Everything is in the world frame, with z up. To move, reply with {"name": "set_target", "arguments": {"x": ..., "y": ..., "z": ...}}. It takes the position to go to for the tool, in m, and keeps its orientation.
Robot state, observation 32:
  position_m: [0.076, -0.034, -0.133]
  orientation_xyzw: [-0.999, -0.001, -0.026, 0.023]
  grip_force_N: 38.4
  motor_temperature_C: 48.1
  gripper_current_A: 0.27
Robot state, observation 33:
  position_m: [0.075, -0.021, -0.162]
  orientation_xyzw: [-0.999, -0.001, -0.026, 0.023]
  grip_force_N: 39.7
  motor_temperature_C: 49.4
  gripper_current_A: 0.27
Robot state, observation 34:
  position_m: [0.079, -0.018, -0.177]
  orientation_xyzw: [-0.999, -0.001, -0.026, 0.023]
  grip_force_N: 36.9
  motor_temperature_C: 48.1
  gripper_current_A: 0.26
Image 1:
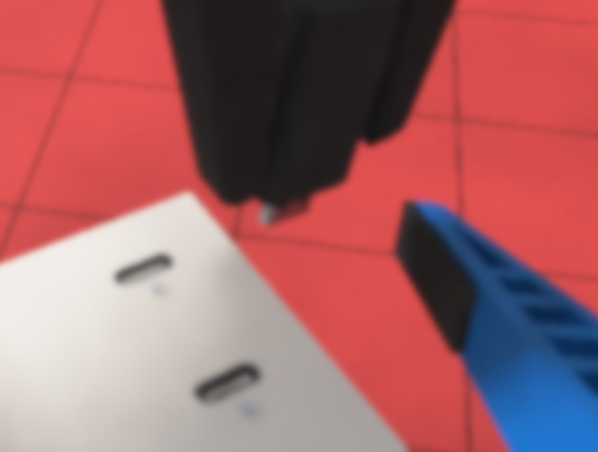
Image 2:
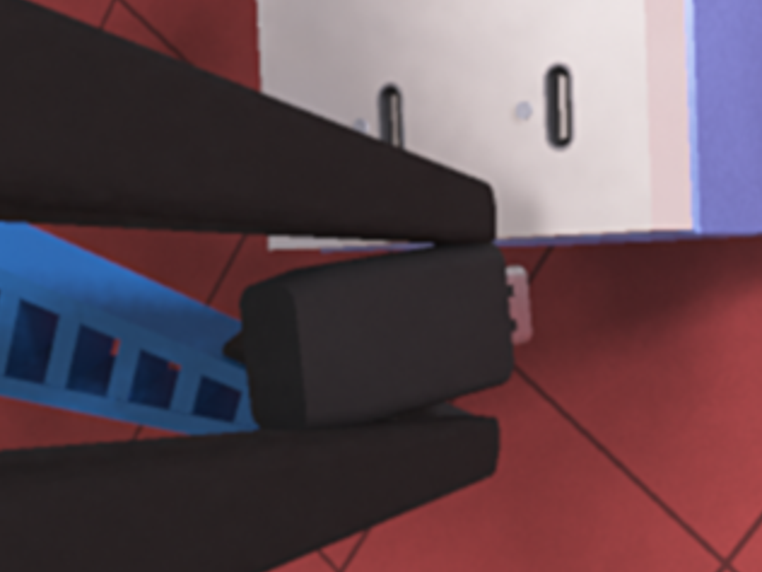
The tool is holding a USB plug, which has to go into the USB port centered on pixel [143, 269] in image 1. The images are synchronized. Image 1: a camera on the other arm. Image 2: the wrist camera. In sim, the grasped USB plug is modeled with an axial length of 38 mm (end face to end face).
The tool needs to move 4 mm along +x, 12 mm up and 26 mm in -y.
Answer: {"name": "set_target", "arguments": {"x": 0.083, "y": -0.044, "z": -0.165}}
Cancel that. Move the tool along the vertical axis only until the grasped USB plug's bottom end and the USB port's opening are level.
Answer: {"name": "set_target", "arguments": {"x": 0.079, "y": -0.018, "z": -0.181}}
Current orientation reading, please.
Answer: [-0.999, -0.001, -0.026, 0.023]
